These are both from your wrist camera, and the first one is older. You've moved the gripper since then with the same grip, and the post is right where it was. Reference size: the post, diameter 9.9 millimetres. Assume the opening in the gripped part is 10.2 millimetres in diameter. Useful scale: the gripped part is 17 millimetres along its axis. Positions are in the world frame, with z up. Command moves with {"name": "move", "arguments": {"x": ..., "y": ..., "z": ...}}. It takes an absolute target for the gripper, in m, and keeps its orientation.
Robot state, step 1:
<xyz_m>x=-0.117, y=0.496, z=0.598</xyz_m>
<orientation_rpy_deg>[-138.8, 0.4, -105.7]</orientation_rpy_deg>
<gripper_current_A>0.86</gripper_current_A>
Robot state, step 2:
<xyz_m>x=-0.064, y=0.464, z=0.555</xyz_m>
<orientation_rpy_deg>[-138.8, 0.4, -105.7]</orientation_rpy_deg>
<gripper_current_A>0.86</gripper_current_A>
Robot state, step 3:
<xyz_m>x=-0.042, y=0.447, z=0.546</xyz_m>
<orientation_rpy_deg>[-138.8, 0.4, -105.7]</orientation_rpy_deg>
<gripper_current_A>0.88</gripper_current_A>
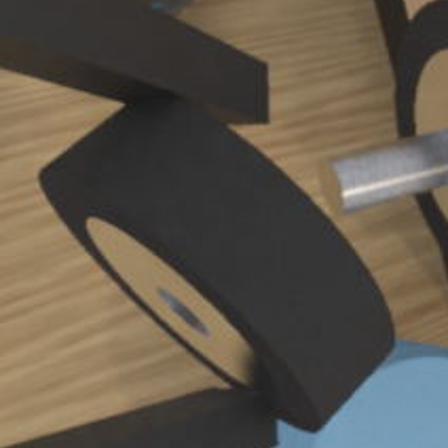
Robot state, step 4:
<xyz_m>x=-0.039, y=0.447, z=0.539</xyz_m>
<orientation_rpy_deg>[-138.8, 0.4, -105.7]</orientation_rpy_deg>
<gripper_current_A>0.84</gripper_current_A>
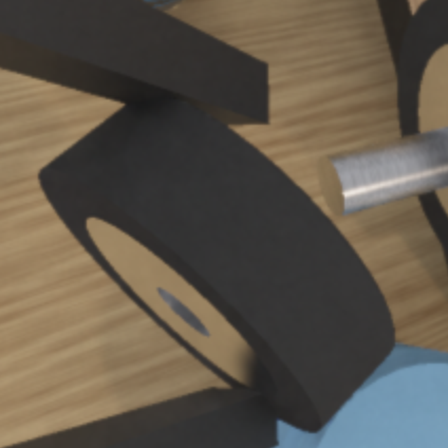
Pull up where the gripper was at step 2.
x=-0.064, y=0.464, z=0.555

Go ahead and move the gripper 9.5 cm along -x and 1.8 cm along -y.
{"name": "move", "arguments": {"x": -0.134, "y": 0.429, "z": 0.539}}
